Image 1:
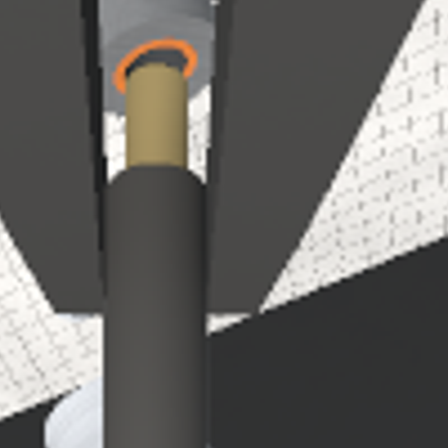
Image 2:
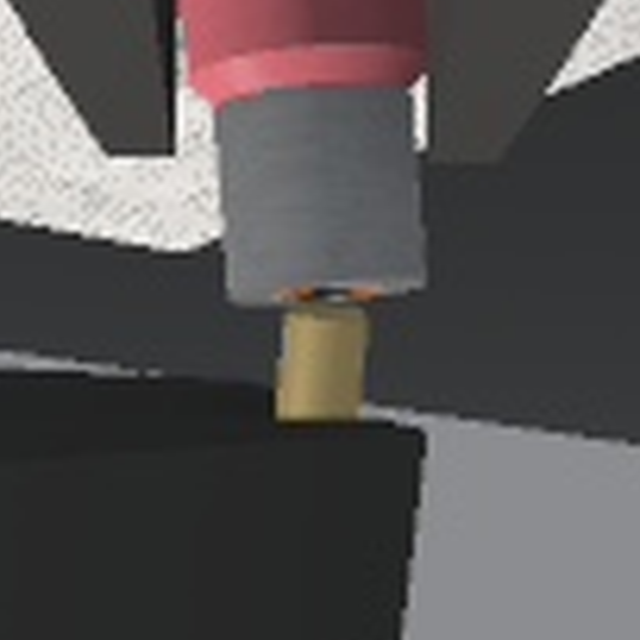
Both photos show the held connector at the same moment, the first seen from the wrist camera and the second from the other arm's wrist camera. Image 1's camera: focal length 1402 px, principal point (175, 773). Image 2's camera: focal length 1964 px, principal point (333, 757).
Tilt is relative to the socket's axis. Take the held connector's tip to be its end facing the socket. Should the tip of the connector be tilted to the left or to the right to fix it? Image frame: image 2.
The tip should be tilted to the left.
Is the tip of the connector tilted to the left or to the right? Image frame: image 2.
The tip is tilted to the right.
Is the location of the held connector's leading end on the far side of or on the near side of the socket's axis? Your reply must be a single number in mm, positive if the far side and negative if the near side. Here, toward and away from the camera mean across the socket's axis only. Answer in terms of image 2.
0.1
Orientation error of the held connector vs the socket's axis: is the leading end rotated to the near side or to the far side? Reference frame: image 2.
Near side
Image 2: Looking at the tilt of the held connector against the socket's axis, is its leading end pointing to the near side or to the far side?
Near side
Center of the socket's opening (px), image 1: (155, 69)
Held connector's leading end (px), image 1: (156, 76)
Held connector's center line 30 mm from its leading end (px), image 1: (155, 399)
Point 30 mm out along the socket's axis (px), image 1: (248, 380)
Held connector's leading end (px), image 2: (328, 302)
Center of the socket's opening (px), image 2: (327, 292)
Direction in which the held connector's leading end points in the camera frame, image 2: [0.11, -0.94, -0.33]
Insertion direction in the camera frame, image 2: [-0.08, -0.99, -0.14]
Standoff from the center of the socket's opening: 0.7 mm
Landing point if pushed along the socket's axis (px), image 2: (327, 292)
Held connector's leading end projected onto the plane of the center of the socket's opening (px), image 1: (154, 69)
